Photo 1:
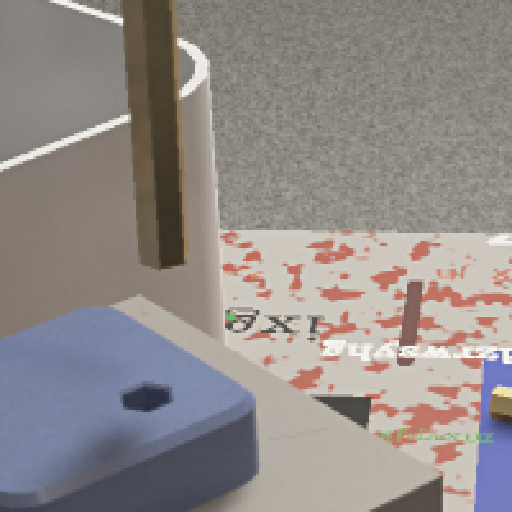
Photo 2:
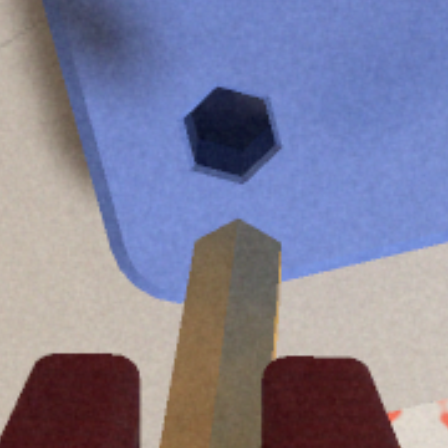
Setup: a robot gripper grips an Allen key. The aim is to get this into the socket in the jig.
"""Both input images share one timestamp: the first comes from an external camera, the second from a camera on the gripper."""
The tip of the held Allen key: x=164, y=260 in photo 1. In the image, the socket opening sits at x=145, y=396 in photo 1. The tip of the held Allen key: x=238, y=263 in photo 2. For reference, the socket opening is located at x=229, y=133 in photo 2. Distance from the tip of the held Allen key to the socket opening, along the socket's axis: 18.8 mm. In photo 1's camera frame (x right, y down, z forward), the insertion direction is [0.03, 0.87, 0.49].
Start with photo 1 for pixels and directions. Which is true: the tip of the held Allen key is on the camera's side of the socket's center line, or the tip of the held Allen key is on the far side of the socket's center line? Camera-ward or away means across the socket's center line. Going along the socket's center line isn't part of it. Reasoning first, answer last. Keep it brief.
Photo 1: leading end at x=164, y=260, socket at x=145, y=396
Photo 2: leading end at x=238, y=263, socket at x=229, y=133
Let g be the gap along the axis, d the offset away from photo 1's camera, and s the offset to the right in photo 1
s ≈ 4.0 mm
In photo 1 it looks 17.4 mm out along the axis: 0.87 g + 0.5 d = 17.4
In photo 2 it looks 1.2 mm across the axis (right is positive): 0.97 d - 0.25 s = 1.2
Solving: g = 18.7 mm, d = 2.3 mm
Final answer: far side
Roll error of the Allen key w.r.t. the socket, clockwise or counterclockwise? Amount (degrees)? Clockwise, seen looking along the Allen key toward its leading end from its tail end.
15° clockwise
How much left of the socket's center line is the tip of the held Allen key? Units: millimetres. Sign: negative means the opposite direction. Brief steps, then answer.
Leading end at x=164, y=260, socket at x=145, y=396
Gap along the axis ≈ 18.8 mm
Pushed straight in, it lands at x=174, y=385
Its miss has a component of 30.1 px right
Scale that way ≈ 7.52 px/mm
Offset = 30.1 / 7.52 = 4.0 mm
Final answer: -4.0
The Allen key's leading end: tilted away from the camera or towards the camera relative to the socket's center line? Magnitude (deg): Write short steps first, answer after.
If it were straight, the Allen key would be seen about 64° from end-on
It's seen about 63° from end-on
Its tail end leans 64 - 63 = 1° towards the camera, so its leading end points away from the camera
Final answer: 1° away
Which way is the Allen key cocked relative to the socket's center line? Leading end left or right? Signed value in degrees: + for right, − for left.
-1
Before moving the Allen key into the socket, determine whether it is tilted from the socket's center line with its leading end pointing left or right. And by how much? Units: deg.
1° left
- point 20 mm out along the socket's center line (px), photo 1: x=133, y=262
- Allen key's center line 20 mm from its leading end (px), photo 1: x=155, y=117
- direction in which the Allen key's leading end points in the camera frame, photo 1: [0.02, 0.86, 0.50]
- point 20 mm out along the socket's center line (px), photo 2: x=224, y=205
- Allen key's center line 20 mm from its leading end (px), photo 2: x=226, y=359
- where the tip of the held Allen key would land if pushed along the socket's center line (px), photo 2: x=241, y=191
